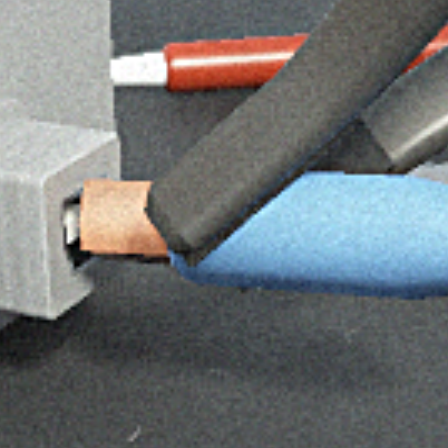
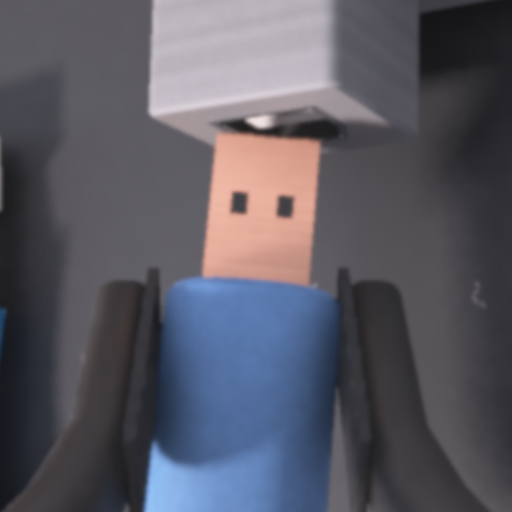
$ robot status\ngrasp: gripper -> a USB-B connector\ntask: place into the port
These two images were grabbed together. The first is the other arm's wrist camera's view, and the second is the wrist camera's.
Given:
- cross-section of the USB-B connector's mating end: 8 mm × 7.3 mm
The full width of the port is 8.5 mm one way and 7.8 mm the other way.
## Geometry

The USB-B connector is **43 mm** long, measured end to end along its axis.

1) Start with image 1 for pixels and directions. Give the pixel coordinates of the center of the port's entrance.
(86, 226)

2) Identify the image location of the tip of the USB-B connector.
(97, 221)

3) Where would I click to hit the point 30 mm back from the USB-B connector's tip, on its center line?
(353, 235)

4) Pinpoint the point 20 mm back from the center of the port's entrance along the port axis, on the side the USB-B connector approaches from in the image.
(252, 254)

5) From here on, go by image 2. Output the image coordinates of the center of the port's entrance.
(286, 128)

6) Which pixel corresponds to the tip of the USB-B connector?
(267, 151)

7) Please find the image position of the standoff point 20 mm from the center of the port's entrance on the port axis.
(281, 374)

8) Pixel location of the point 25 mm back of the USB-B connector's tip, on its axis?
(239, 462)

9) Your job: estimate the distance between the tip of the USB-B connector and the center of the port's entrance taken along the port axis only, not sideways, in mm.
2.1 mm

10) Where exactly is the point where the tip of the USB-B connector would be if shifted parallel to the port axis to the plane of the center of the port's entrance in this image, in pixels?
(268, 126)

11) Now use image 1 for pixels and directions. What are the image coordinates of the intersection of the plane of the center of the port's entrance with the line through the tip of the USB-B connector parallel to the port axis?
(80, 218)

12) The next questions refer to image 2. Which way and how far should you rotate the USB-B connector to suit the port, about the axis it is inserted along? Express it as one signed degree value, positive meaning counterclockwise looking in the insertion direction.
+30°

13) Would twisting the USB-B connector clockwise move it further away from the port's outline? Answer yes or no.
Yes

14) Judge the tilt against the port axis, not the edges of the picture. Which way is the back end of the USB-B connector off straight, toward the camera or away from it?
Toward the camera, by 5°.

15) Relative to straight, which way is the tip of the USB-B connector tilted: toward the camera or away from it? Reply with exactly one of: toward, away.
away

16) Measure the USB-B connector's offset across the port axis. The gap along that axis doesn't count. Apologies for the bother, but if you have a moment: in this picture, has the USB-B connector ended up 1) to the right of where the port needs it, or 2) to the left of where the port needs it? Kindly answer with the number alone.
2

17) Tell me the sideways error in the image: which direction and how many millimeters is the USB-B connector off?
Left, 1.5 mm

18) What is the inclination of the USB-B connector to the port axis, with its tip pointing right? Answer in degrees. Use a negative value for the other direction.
4
